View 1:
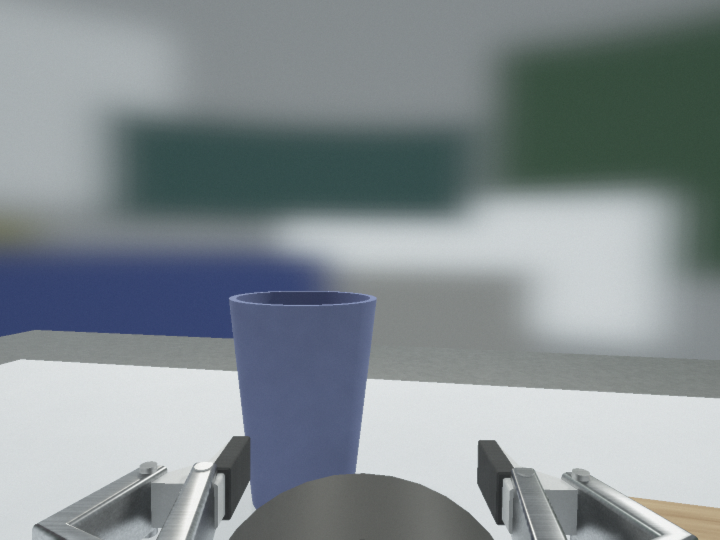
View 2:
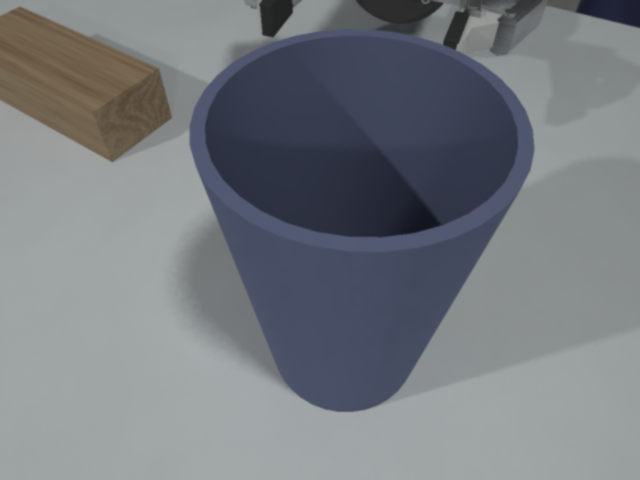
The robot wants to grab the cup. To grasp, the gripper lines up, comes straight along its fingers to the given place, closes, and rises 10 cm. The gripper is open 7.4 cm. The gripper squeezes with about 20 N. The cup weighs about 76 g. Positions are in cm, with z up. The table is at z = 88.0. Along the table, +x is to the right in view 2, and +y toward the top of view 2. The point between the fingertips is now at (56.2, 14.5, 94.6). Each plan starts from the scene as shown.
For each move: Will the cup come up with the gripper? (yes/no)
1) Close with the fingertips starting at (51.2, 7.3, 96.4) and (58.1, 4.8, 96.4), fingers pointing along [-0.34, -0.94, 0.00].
no
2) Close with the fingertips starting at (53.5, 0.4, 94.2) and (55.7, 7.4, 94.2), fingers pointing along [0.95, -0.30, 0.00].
yes
